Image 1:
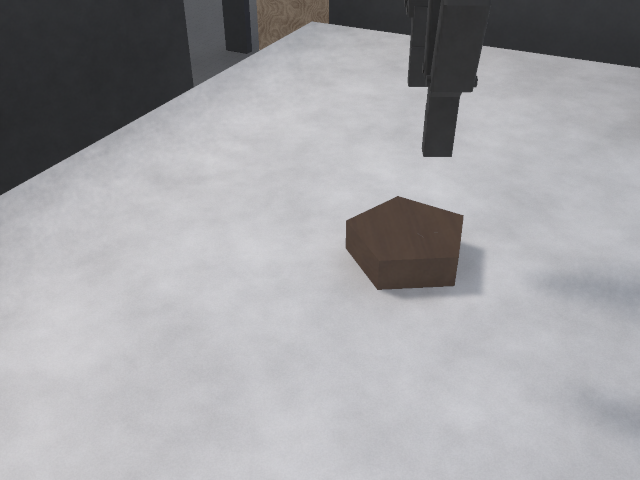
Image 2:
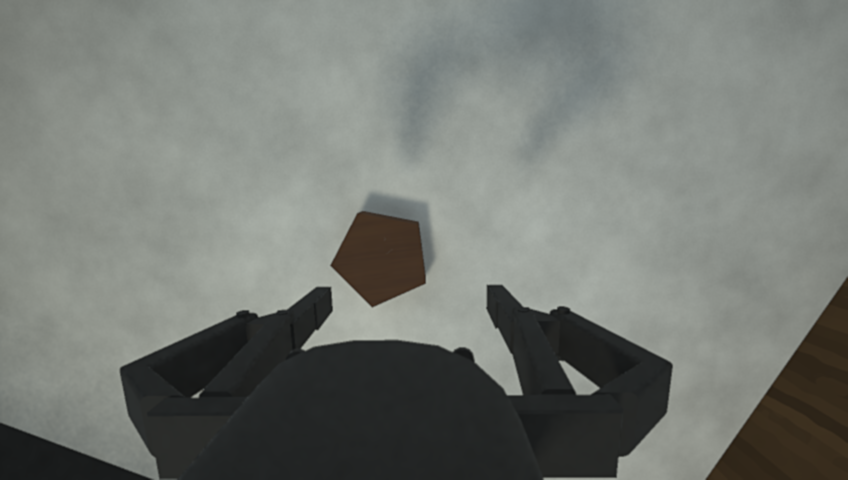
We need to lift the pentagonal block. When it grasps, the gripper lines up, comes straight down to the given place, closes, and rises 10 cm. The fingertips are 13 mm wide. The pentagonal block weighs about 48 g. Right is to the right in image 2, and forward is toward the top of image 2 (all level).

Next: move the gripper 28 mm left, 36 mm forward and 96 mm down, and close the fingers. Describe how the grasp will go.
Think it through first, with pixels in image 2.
Open fingertips: (330, 211) and (429, 210)
Their height above the table: 13 mm
Way in: clear.
The fingers overlap it by 9 mm from their tips.
They only catch its edge, so the first finger pushes it aside.
Answer: A finger catches its edge, and pushes it aside.

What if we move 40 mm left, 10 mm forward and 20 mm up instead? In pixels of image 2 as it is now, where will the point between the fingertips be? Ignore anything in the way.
(313, 290)

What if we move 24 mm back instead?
(409, 342)

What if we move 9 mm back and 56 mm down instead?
(414, 281)

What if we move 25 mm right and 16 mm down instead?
(456, 287)

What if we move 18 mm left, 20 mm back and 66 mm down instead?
(389, 291)

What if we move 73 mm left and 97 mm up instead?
(23, 460)

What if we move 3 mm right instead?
(414, 297)

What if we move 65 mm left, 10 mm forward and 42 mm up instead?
(225, 312)
